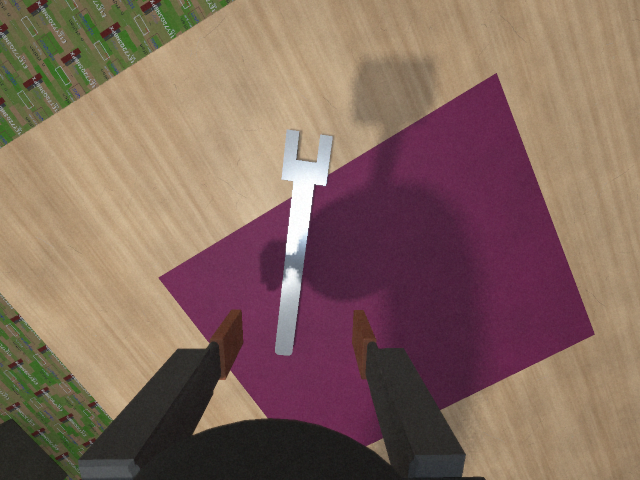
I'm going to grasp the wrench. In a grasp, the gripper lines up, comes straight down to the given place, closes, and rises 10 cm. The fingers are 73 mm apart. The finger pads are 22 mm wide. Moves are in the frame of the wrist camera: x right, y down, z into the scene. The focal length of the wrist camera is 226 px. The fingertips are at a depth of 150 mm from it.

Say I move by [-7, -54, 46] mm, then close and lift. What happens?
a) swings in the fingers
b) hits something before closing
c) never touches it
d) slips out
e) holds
e

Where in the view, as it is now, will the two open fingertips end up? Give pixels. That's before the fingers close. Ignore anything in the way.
[253, 243] and [337, 244]

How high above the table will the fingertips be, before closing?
5 mm
